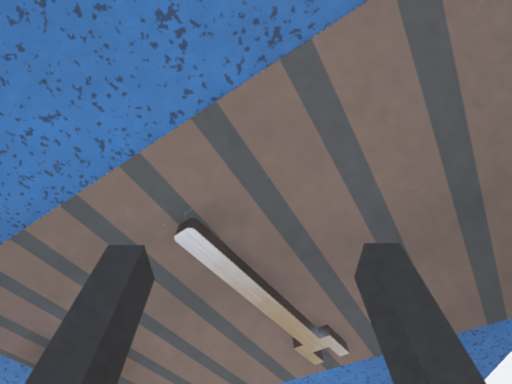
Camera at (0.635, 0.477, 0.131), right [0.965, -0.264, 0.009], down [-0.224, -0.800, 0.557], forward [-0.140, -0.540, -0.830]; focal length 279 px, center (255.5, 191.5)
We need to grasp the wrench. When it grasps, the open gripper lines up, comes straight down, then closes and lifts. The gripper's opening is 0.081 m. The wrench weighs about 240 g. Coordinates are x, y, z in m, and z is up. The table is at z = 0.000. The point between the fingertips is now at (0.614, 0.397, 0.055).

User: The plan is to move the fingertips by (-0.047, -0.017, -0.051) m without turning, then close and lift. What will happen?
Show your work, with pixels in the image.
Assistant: Open fingertips: (117, 229) and (253, 228)
Their height above the table: 0.005 m
Way in: clear.
The fingers overlap it by 0.004 m from their tips.
Width at the pads: 0.020 m
Once gripped, the pads press on it about 20° from head-on.
Weight: about 240 g
Center of mass: (278, 308), 0.095 m horizontally from the middle of where it's gripped
That's more twist than the pads can resist.
Answer: It swings in the fingers, since they grip too far from its center of mass.
